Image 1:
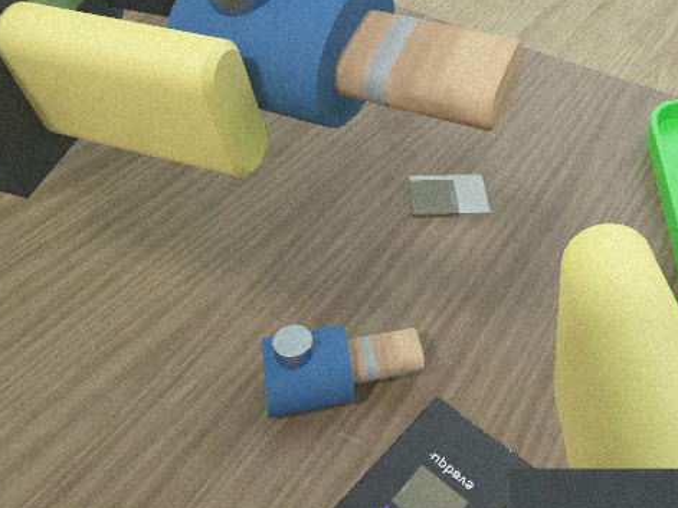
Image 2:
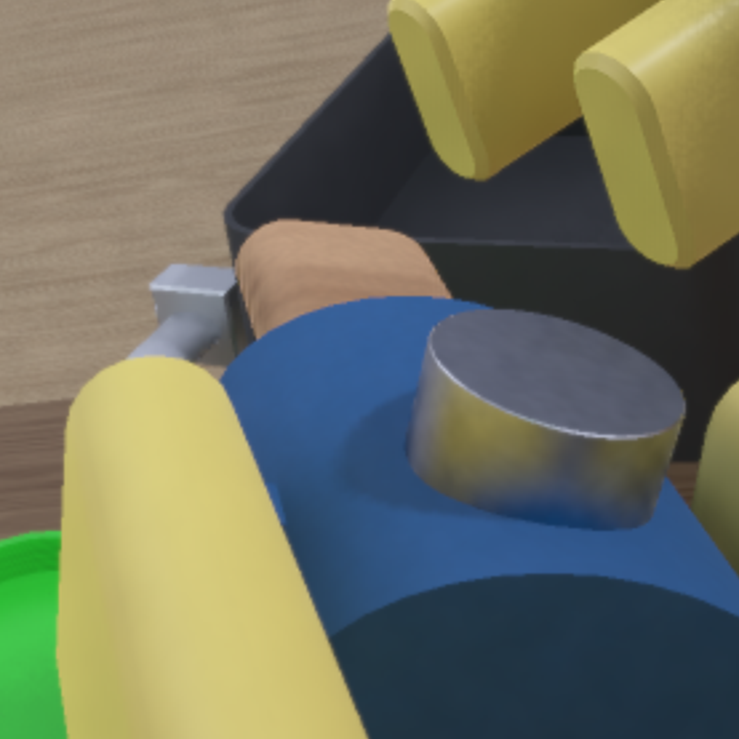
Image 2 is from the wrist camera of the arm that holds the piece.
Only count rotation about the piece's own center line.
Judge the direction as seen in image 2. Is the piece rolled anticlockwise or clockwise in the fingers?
Clockwise
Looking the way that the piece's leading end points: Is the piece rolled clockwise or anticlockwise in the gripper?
Clockwise
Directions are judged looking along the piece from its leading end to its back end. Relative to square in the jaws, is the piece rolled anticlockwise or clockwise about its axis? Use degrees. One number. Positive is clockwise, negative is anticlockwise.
-5
